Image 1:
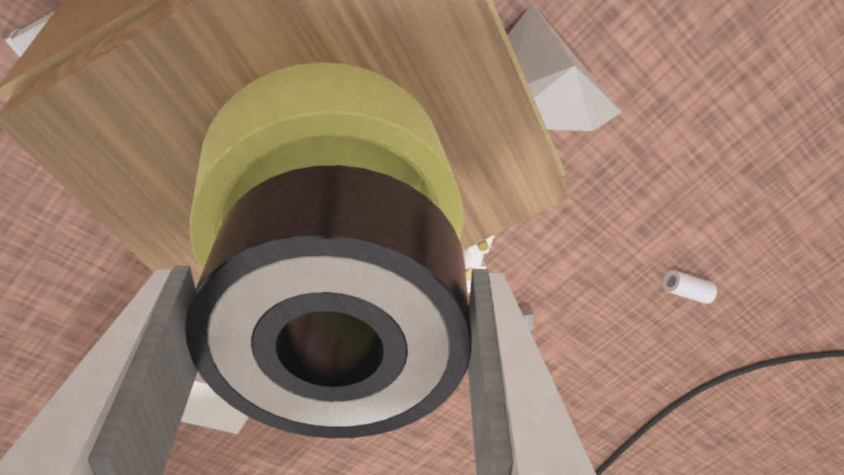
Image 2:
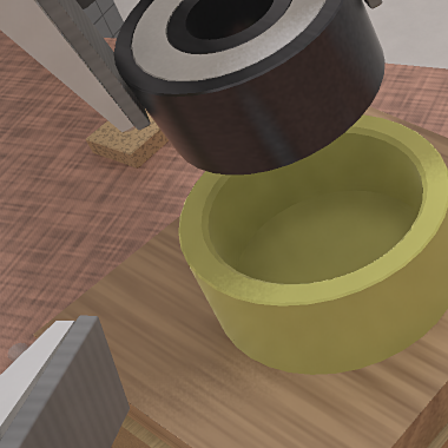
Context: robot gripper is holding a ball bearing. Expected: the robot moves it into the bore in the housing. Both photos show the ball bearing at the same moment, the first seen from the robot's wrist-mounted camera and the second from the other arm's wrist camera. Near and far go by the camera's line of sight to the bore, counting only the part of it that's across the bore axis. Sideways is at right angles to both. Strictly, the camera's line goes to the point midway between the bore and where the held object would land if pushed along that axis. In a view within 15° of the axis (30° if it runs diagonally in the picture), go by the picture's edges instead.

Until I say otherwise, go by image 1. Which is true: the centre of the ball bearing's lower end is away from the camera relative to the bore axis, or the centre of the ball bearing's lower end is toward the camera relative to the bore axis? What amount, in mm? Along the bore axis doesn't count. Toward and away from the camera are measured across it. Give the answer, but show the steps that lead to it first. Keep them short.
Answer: Image 1: leading end at [340, 272], bore at [331, 235]
Image 2: leading end at [276, 90], bore at [314, 198]
Let g be the gap along the axis, d the offset away from image 1's camera, and s the offset to the right in image 1
s ≈ 0.9 mm
In image 1 it looks 6.6 mm out along the axis: 0.6 g + 0.8 d = 6.6
In image 2 it looks 21.3 mm out along the axis: 0.75 g - 0.65 d + 0.11 s = 21.3
Solving: g = 21.5 mm, d = -7.8 mm
Answer: 7.8 mm toward

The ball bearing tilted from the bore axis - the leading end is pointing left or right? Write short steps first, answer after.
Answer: Leading end at [340, 272]
10 mm back along its center line: [335, 312]
If it were straight, that would be at [345, 311]
The difference has a component of 10.2 px left
At about 6.28 px/mm, that's 10.2 / 6.28 = 1.6 mm
Its tail end leans asin(1.6 / 10) = 9° that way, so its leading end points right
Answer: Right
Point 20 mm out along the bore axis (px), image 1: [338, 300]
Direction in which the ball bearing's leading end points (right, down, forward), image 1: [-0.01, -0.60, 0.80]
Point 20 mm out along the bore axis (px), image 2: [288, 119]
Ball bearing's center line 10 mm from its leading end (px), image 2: [252, 48]
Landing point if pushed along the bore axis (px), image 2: [305, 175]
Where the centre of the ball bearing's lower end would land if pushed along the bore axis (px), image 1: [332, 203]
